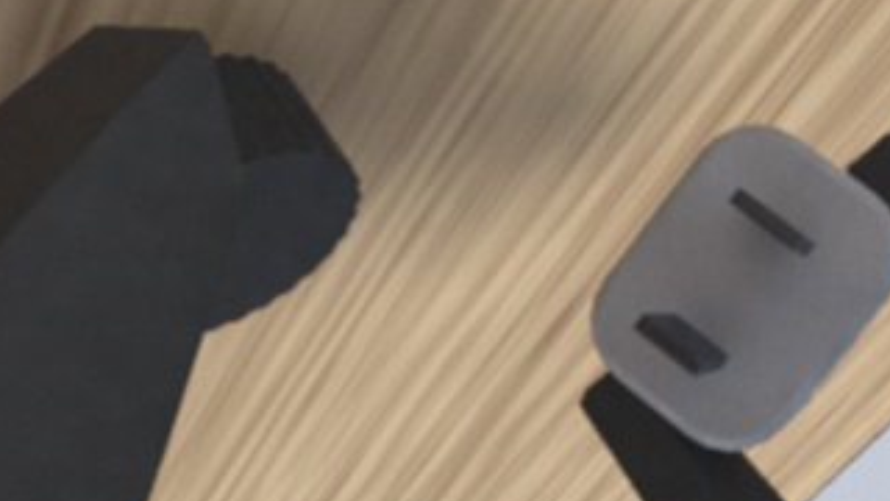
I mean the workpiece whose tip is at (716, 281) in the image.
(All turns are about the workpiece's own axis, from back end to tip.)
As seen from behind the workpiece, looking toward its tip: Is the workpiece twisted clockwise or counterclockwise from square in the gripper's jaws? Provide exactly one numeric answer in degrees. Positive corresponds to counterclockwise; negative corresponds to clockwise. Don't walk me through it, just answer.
-13
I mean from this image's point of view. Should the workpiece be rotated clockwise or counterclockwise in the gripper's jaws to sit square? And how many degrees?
clockwise, 13°
